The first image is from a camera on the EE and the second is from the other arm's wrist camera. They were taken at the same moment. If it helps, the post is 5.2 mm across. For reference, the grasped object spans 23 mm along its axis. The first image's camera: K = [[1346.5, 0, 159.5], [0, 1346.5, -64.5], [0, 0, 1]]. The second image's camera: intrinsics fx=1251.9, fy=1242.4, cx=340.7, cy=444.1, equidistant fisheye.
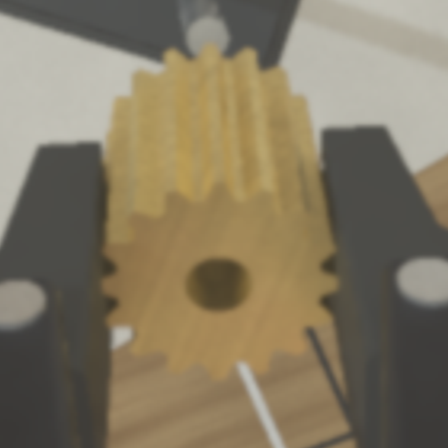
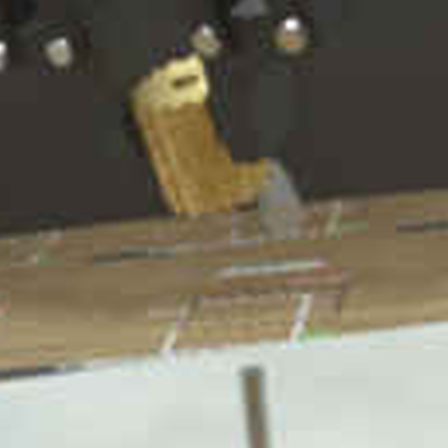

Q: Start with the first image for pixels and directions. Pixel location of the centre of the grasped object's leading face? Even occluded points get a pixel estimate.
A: (209, 133)
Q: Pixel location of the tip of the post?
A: (207, 38)
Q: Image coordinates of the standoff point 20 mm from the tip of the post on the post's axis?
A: (219, 74)
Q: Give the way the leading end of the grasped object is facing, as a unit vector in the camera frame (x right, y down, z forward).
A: [0.00, -0.41, 0.91]
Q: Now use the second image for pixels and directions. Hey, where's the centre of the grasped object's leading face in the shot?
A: (219, 186)
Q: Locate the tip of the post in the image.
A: (252, 370)
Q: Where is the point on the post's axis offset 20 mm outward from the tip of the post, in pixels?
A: (243, 276)
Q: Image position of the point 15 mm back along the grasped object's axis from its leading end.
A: (197, 117)
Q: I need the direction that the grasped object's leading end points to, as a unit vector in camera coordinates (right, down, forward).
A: [0.22, 0.71, 0.67]
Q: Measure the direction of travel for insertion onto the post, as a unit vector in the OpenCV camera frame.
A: [0.05, 0.88, 0.47]
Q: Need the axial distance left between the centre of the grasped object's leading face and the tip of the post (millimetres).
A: 38.2
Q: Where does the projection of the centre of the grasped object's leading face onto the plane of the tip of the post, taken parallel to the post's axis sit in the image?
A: (237, 372)
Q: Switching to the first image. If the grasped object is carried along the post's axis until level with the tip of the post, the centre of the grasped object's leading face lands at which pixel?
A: (189, 52)
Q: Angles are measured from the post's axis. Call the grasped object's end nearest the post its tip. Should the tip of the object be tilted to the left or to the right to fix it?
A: The tip should be tilted to the left.
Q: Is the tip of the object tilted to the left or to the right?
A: The tip is tilted to the right.
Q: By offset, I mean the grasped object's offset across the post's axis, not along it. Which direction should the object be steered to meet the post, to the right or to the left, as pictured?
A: It should be steered to the right.
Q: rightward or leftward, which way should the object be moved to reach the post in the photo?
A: rightward
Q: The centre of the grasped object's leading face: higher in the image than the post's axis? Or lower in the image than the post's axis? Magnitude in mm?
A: 1.7 mm lower
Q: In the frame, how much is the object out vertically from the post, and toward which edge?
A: 1.7 mm, toward the bottom edge
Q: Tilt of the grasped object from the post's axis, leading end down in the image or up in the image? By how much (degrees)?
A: 17 degrees up
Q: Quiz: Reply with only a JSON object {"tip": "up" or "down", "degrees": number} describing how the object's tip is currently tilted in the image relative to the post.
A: {"tip": "up", "degrees": 17}
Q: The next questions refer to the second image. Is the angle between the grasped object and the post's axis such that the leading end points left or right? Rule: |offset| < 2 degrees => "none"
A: Right
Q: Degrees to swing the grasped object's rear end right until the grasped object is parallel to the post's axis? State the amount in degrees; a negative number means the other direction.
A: 11
